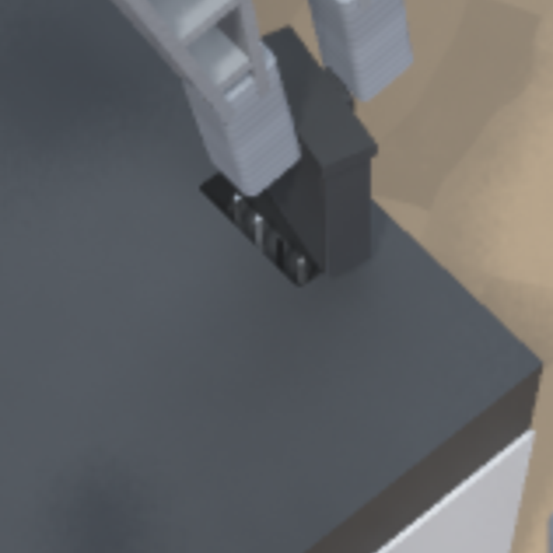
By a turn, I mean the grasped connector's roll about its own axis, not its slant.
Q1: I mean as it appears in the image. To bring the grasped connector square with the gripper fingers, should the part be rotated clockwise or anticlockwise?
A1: Anticlockwise

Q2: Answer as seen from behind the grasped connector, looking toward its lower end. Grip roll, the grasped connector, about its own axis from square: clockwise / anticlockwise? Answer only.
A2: Clockwise

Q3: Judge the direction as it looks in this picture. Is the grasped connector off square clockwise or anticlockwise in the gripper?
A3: Clockwise
